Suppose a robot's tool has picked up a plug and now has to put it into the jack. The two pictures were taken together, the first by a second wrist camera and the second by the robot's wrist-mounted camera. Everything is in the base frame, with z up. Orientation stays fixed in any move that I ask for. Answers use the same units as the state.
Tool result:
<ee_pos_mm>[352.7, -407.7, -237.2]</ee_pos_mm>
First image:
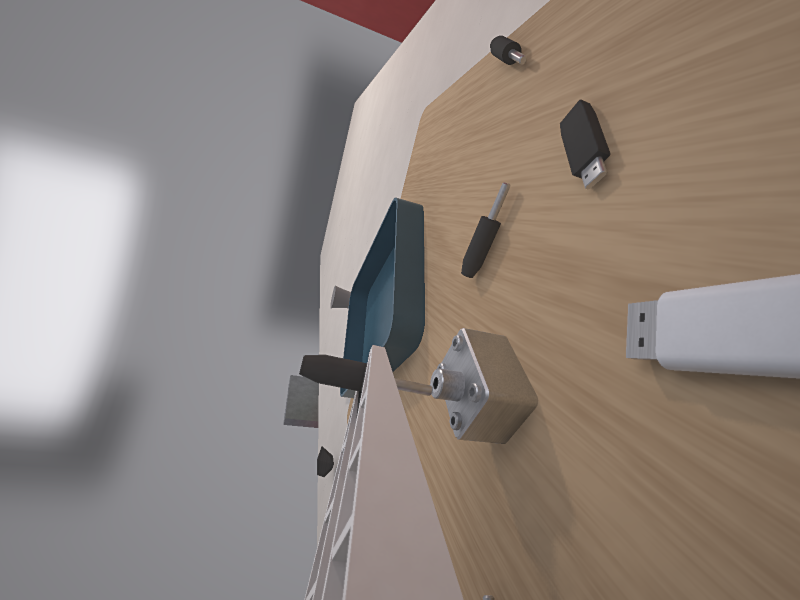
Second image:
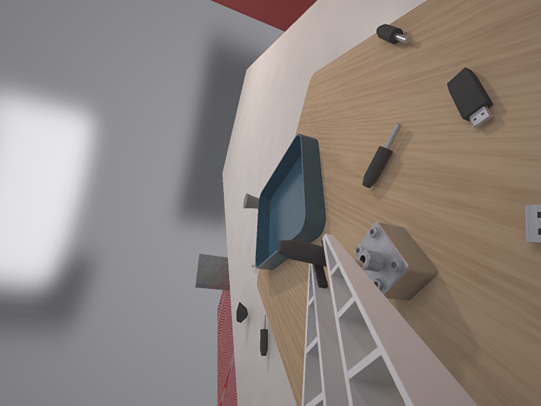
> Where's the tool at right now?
[352.7, -407.7, -237.2]
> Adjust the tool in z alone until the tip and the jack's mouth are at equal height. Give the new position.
[352.7, -407.7, -239.9]
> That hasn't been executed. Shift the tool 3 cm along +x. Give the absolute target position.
[382.7, -407.7, -237.2]
